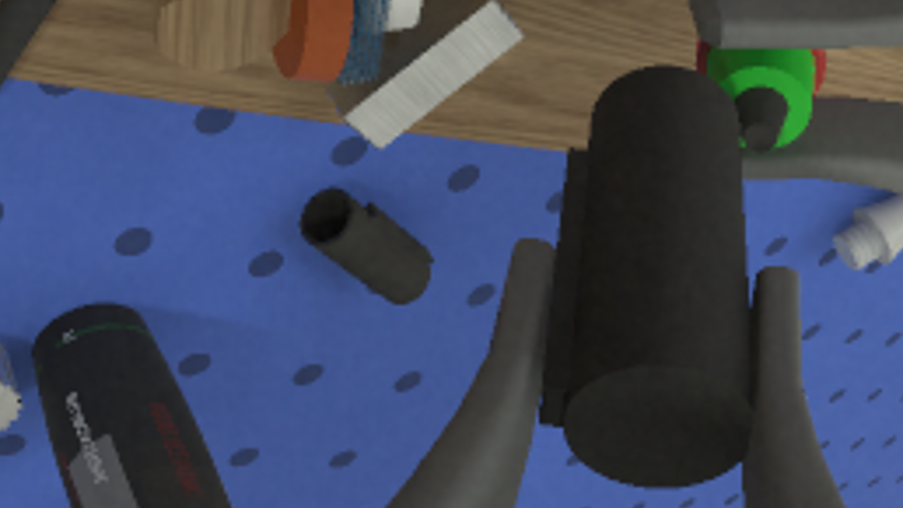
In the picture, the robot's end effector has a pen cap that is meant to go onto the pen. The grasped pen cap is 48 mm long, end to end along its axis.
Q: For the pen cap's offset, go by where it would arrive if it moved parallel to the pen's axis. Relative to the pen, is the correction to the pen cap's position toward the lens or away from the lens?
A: Away from the lens

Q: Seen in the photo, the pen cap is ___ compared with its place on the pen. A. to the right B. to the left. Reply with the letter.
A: B

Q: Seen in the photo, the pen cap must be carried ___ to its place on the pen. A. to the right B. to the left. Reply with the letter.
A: A

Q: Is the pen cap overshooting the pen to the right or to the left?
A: left

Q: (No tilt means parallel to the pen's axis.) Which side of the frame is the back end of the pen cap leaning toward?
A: Right

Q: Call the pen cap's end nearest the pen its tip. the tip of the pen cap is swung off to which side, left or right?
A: left
